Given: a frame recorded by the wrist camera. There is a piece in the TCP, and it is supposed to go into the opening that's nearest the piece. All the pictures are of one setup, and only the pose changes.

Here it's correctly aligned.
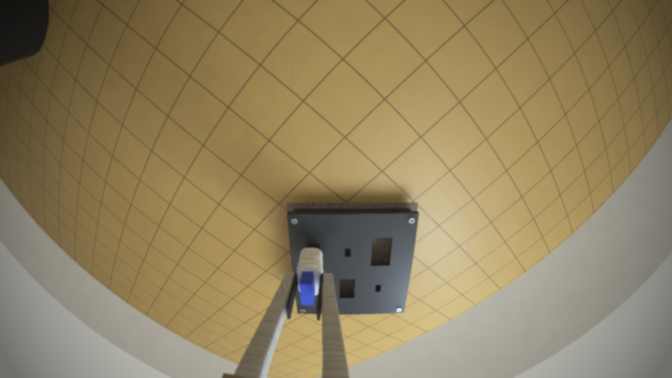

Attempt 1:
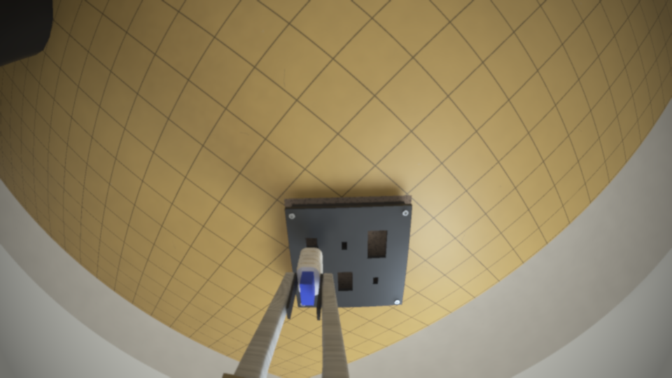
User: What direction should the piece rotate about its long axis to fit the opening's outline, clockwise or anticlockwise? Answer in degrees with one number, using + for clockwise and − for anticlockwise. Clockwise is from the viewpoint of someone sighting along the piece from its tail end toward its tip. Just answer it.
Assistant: -2
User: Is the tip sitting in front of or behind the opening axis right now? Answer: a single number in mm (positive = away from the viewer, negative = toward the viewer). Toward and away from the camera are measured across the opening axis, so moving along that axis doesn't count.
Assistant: 0.2

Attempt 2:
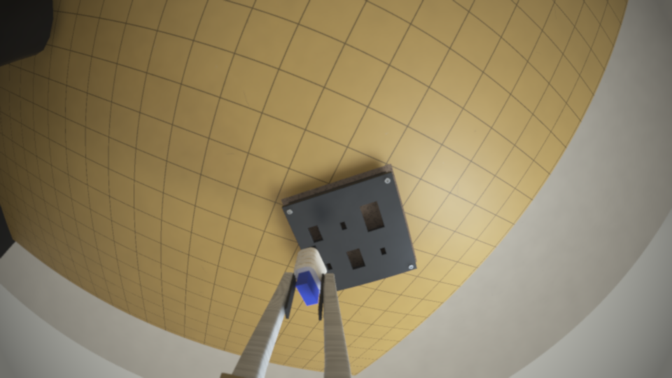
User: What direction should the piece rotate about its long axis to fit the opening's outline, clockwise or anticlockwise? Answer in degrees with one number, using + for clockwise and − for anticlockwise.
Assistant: 1
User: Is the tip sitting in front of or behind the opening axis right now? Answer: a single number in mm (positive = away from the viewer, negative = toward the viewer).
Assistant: -1.3

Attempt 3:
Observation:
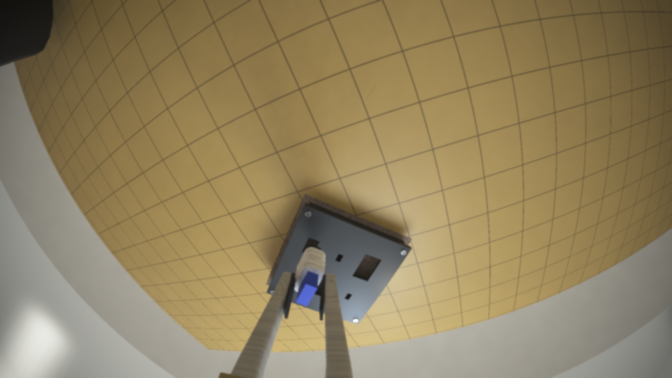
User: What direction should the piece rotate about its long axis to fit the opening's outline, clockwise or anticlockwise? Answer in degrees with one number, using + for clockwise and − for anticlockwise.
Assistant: 0
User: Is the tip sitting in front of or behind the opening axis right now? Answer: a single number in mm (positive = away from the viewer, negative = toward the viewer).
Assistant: -4.8

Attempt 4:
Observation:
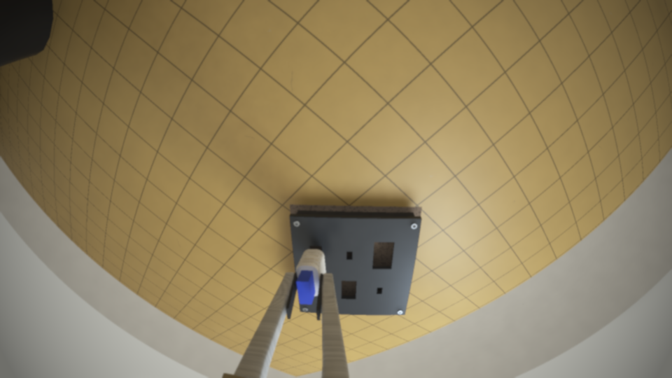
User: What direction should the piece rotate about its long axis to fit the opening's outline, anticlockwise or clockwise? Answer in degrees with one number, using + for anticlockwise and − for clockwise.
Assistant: -4

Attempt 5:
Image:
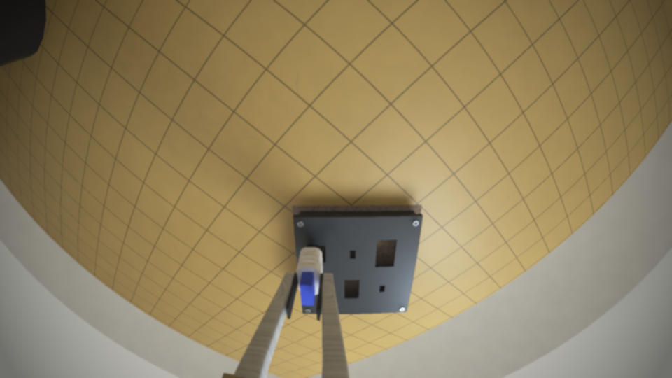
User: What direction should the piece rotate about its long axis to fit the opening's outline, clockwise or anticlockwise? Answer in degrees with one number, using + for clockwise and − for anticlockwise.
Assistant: 0
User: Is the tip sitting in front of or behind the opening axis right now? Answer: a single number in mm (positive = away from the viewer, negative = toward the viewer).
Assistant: -3.6

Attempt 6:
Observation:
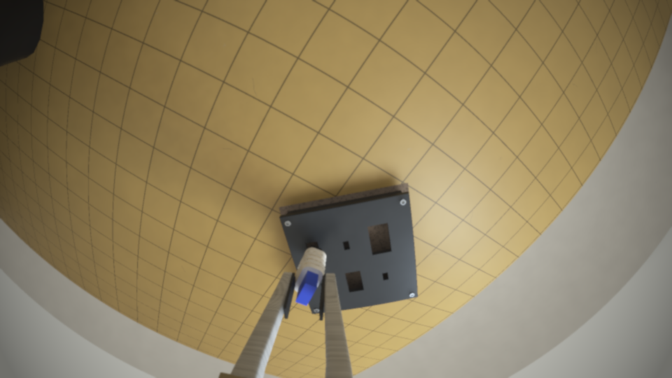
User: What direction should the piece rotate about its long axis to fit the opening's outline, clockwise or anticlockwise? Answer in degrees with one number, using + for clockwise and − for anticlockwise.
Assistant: -36

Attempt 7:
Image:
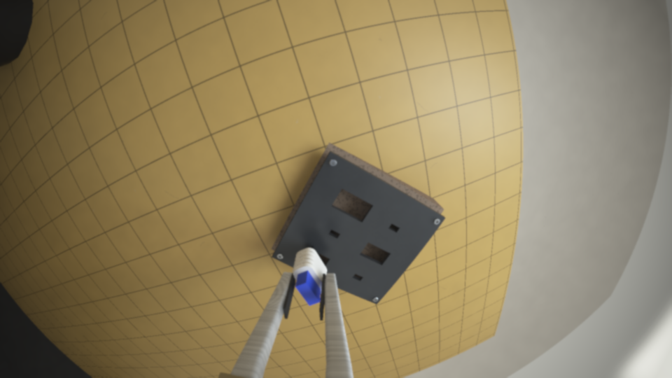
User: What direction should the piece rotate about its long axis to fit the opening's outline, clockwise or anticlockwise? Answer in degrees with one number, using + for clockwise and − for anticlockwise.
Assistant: -34
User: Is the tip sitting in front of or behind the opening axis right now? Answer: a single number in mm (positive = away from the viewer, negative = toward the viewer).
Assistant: -5.1
